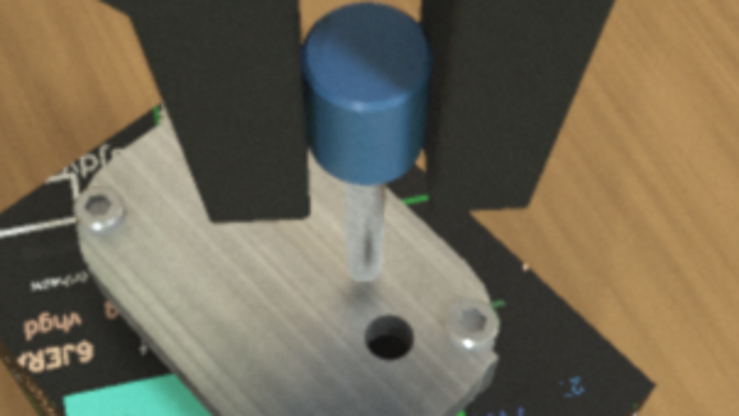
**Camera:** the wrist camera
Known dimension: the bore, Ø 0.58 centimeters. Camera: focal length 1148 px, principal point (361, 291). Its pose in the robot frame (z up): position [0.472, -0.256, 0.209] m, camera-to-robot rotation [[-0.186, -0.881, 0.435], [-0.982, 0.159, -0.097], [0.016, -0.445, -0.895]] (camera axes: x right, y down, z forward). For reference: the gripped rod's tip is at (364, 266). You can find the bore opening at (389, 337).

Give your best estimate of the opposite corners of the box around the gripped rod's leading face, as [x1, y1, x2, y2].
[350, 254, 378, 279]
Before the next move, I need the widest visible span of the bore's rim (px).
50
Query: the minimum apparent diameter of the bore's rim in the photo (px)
45
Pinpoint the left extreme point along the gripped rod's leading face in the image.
(350, 266)
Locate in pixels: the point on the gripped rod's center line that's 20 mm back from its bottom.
(365, 181)
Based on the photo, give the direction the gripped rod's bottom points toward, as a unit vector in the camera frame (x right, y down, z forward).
[0.00, 0.41, 0.91]
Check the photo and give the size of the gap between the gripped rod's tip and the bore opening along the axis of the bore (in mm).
3.1
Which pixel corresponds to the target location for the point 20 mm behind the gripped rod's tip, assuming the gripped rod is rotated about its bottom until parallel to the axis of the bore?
(367, 174)
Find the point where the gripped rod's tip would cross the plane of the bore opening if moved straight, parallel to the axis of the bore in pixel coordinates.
(363, 279)
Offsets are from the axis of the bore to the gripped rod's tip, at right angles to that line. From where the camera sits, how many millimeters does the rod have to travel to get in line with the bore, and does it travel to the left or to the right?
3.4 mm, to the right
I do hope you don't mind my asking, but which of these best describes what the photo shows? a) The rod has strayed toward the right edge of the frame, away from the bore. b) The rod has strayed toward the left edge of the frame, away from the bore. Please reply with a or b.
b
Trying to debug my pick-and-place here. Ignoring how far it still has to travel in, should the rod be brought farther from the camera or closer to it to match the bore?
Closer
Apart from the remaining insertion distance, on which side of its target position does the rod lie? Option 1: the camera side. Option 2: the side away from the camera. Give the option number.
2
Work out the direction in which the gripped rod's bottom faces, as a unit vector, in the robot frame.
[0.04, -0.02, -1.00]
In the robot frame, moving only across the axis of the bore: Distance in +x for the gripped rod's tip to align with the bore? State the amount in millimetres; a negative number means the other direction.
-7.9
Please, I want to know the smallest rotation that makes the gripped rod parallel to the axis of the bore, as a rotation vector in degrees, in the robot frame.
[1, 2, 0]
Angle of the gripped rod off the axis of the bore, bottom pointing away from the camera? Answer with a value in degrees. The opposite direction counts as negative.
3
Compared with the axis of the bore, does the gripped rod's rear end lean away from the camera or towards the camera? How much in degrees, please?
3° towards
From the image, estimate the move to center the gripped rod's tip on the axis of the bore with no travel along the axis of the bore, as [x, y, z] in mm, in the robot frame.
[-7.9, -1.5, 0.0]
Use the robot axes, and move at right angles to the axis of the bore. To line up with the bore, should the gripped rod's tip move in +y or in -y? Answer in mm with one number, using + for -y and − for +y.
1.5
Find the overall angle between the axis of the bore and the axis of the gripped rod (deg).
3
